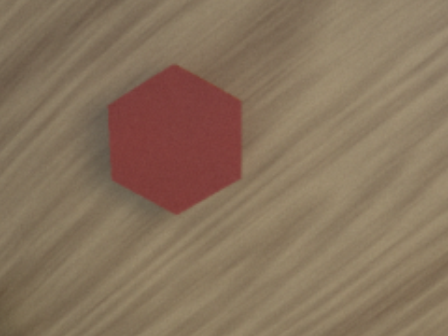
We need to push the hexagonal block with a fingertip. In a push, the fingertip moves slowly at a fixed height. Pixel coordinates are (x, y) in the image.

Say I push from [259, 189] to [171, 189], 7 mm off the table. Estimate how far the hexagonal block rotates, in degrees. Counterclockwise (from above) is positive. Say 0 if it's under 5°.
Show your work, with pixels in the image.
In the image, it goes mostly left.
The center of mass is at [176, 139].
The push's line passes below the center of mass.
Pushing left, below the center of mass, turns it clockwise.
Answer: -35
